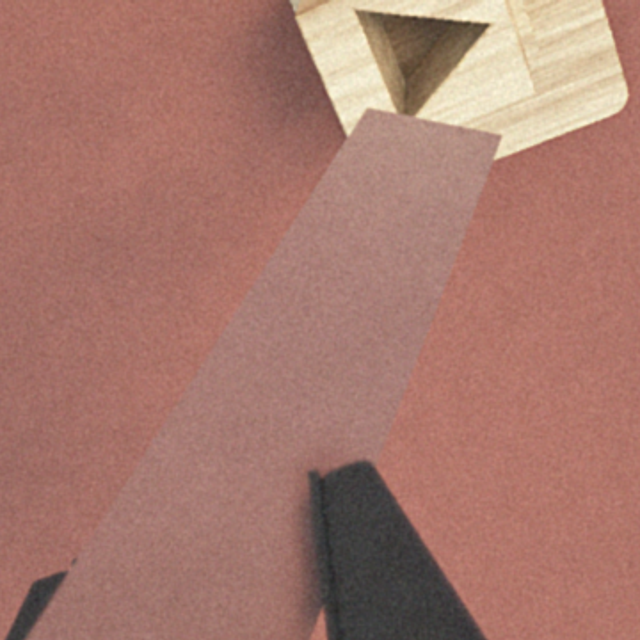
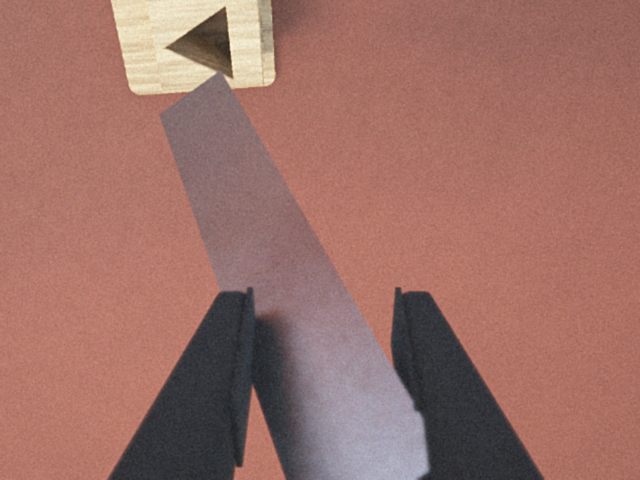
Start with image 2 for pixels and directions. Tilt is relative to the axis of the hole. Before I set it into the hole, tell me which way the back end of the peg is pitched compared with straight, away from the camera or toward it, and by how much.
Away from the camera by 2°
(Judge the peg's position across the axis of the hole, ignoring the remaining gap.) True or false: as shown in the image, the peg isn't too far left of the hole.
False
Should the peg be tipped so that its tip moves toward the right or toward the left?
Its tip should move toward the right.
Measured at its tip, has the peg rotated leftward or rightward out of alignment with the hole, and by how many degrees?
Leftward, 12°
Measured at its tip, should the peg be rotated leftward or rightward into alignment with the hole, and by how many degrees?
Rightward, 12°
